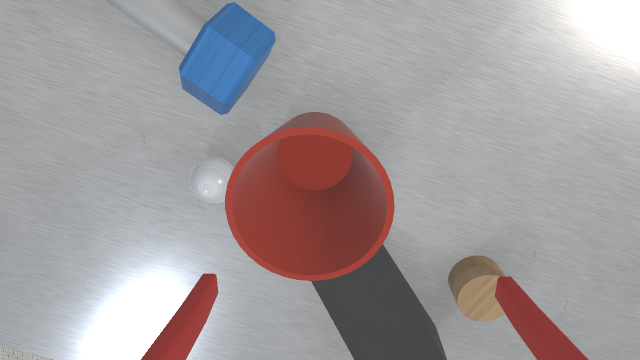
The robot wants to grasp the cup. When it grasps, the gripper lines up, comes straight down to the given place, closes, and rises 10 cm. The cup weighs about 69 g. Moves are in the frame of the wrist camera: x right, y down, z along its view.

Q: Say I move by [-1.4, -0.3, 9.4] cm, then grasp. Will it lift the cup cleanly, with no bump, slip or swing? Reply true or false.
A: false

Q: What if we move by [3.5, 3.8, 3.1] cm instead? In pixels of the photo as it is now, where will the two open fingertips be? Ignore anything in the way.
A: [317, 354] and [549, 358]

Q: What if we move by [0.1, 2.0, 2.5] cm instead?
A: [234, 318] and [472, 321]

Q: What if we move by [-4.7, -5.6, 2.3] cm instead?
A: [116, 132] and [357, 133]

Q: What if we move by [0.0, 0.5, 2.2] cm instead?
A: [230, 283] and [473, 285]

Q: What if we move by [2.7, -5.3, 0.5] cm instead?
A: [294, 137] and [565, 138]

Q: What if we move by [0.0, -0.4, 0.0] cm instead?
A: [217, 272] and [496, 275]

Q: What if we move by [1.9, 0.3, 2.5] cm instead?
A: [278, 276] and [516, 279]

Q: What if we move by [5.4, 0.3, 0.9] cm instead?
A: [366, 285] and [631, 288]
